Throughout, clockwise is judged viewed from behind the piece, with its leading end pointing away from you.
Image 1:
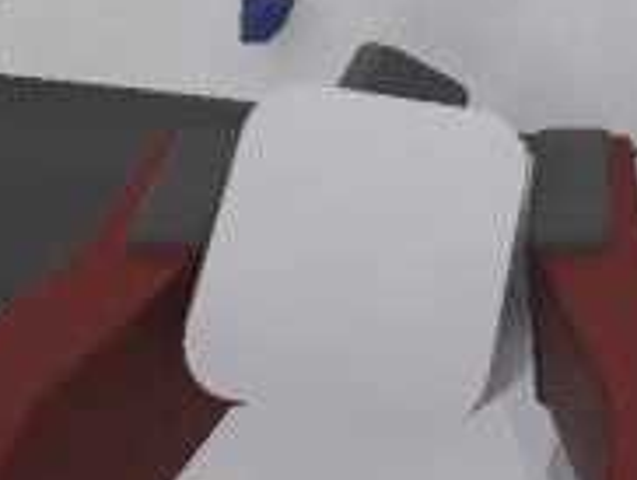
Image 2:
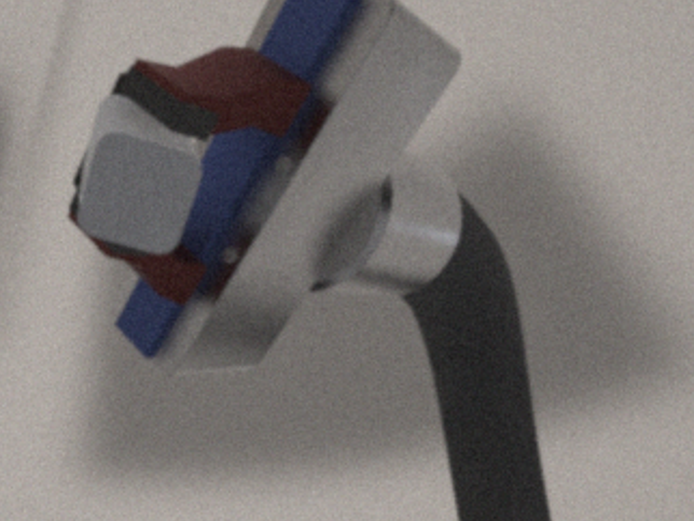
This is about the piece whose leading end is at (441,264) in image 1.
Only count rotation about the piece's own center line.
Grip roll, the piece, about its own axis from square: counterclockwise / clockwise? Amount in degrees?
clockwise, 9 deg
